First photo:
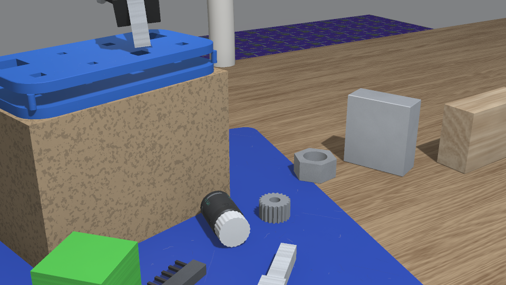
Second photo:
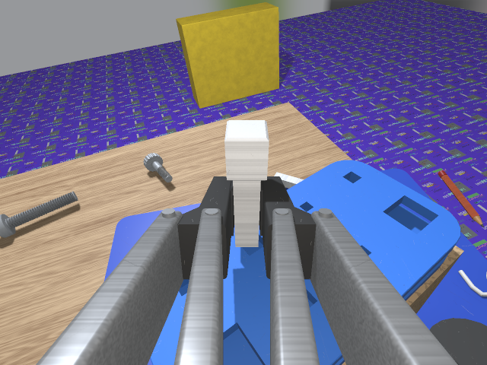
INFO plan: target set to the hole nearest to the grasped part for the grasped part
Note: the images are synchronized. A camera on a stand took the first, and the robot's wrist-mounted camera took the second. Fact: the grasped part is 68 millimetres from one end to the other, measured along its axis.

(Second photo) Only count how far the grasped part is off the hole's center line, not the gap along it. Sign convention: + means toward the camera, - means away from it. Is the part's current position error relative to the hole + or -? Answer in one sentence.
The error is +.
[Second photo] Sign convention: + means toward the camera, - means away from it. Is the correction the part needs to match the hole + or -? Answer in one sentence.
The correction is -.
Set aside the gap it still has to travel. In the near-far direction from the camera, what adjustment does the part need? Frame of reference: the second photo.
Move it farther from the camera.
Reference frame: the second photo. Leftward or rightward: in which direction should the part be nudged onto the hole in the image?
Rightward
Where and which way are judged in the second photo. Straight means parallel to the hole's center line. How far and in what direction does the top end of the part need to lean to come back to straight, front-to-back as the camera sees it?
4° toward the camera
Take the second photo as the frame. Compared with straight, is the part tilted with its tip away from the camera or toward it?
It's tilted with its tip toward the camera.
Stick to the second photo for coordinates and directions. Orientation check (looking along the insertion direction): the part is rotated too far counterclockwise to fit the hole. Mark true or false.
False
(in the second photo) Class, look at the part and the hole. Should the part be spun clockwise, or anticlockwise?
anticlockwise
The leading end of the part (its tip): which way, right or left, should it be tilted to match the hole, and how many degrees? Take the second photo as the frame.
Right, 5°
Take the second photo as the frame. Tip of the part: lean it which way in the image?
Right
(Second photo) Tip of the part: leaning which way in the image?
Left
